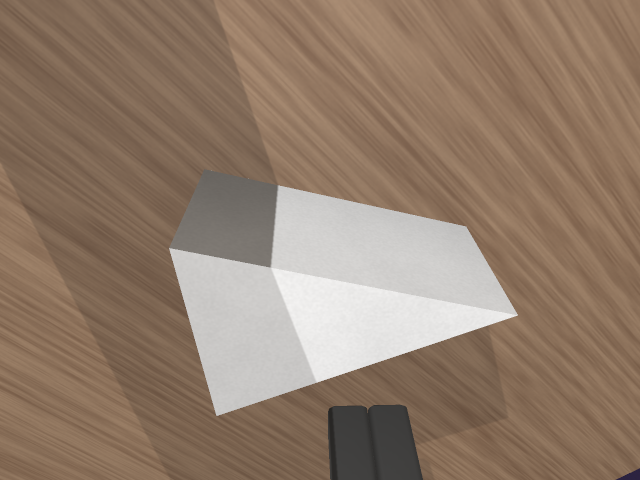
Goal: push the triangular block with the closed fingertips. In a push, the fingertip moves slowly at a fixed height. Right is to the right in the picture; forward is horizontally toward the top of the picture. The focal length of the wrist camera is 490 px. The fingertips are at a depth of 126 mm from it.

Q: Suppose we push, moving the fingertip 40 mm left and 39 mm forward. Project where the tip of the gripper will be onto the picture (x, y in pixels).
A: [190, 297]

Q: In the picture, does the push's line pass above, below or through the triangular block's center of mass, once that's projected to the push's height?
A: Below it

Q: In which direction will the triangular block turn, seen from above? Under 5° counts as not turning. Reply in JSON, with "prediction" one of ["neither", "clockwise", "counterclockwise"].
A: {"prediction": "clockwise"}
